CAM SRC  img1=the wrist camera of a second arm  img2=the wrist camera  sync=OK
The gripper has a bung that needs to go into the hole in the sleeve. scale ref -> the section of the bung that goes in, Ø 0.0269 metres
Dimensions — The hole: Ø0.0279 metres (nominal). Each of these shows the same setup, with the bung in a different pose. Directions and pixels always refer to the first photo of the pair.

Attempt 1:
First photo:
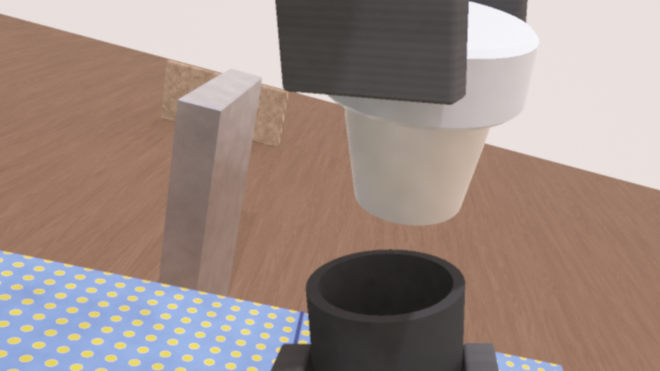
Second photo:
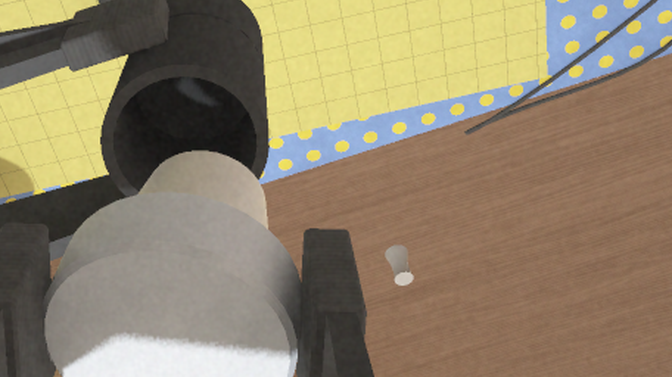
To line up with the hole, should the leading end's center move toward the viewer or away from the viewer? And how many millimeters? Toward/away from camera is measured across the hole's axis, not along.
Toward, 3.2 mm
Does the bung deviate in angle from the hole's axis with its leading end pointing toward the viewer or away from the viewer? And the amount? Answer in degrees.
Away, 10.2°

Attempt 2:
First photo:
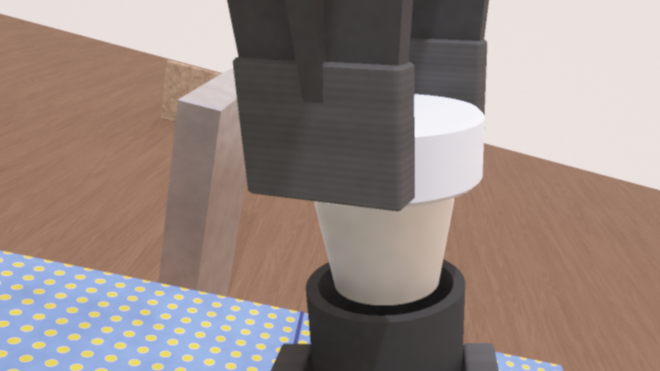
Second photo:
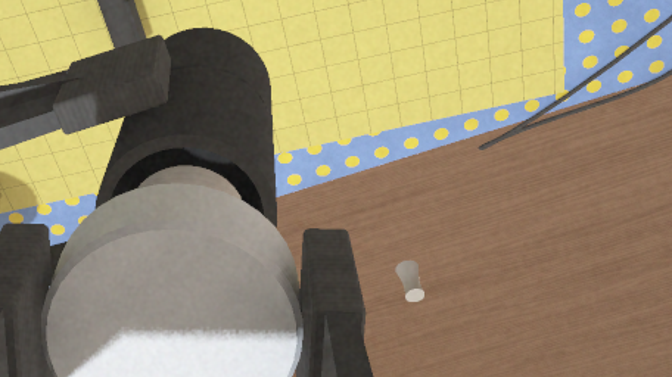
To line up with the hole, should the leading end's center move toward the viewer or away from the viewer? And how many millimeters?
0.0 mm
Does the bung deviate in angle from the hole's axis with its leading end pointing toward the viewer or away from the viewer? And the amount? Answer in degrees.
Toward, 0.7°
